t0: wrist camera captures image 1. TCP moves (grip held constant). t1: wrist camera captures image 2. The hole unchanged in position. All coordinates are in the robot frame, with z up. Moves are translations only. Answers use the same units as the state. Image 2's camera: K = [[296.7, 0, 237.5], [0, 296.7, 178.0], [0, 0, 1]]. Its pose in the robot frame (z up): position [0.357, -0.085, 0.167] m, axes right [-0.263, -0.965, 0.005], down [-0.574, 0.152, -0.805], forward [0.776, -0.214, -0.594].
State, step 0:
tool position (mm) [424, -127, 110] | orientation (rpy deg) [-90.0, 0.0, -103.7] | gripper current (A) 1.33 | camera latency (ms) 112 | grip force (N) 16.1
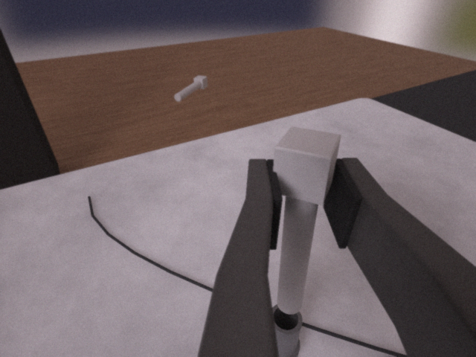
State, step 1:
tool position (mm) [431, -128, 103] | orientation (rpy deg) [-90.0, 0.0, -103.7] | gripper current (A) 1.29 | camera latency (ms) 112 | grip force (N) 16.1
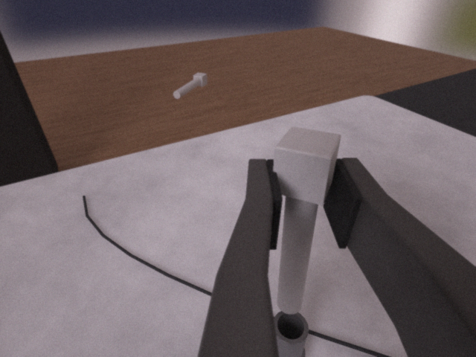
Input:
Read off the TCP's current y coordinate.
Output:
-128
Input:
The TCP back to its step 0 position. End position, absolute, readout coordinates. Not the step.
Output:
[424, -127, 110]
